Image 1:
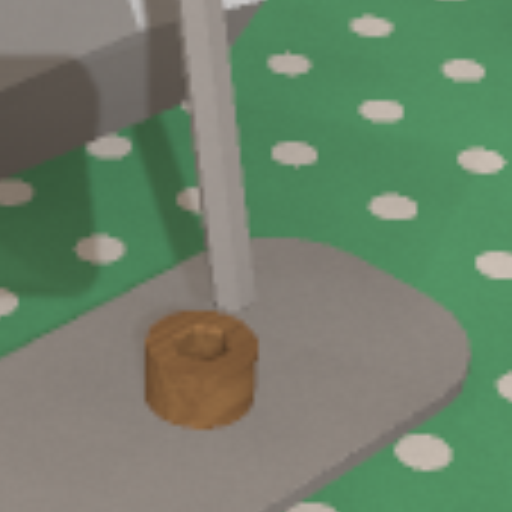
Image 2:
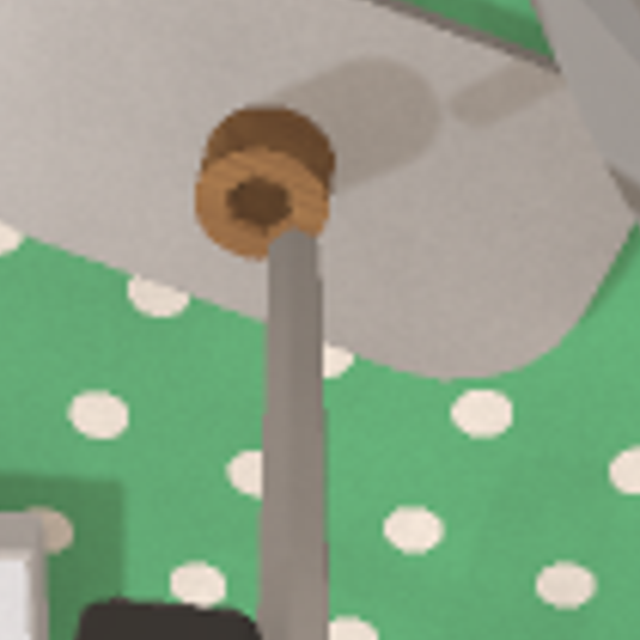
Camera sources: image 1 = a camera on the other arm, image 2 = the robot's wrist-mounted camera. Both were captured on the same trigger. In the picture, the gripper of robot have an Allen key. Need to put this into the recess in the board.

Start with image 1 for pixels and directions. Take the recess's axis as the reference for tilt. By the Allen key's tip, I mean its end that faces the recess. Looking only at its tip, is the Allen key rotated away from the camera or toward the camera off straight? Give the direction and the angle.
Toward the camera, 9°
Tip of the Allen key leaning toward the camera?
Yes
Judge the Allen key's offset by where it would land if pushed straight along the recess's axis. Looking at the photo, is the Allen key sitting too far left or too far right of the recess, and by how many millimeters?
Too far right, 3.0 mm
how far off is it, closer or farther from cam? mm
farther, 2.3 mm
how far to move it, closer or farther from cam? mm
closer, 2.3 mm
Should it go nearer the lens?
Yes
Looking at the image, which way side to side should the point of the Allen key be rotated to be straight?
Left
